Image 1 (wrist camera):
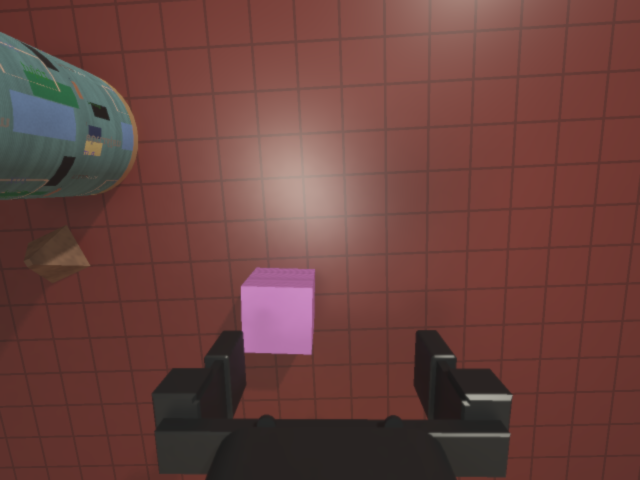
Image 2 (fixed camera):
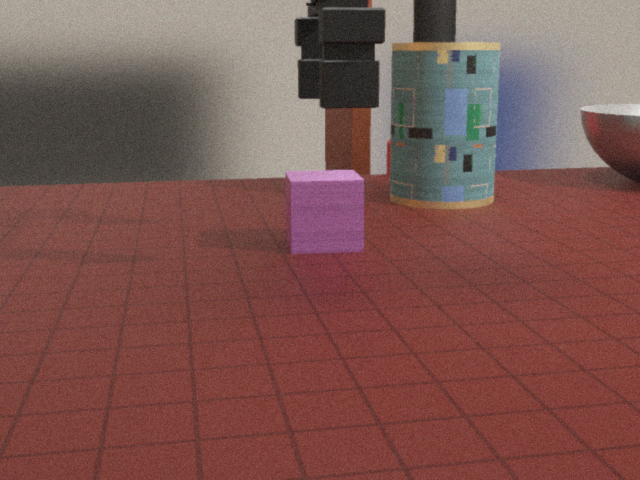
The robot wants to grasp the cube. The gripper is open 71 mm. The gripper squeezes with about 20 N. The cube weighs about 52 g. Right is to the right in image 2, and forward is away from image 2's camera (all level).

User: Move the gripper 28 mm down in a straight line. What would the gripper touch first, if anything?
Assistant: Nothing
